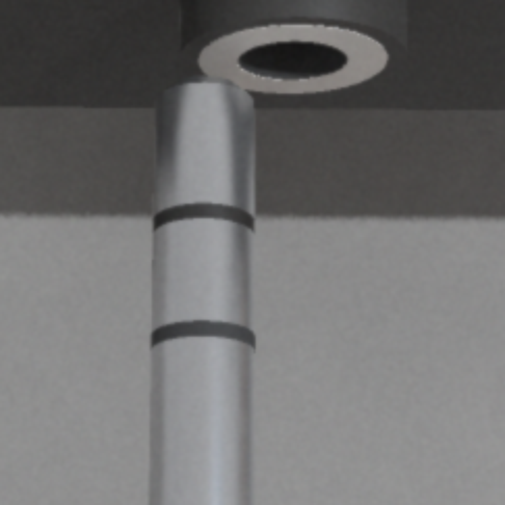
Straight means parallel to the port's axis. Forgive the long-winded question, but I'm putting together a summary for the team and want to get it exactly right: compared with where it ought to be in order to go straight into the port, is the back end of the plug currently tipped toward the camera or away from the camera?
Toward

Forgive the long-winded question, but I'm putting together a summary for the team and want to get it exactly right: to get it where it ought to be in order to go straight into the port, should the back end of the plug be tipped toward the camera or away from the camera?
Away

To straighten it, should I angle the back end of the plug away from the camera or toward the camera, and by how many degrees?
Away from the camera, 5 degrees

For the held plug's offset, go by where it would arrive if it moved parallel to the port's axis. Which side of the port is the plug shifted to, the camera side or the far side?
The camera side, 1 mm.

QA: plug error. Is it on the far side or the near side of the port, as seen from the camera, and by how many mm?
Near side, 1 mm

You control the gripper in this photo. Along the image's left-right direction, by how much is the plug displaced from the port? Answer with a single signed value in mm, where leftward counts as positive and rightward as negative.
+6 mm

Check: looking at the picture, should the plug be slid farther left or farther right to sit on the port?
Farther right
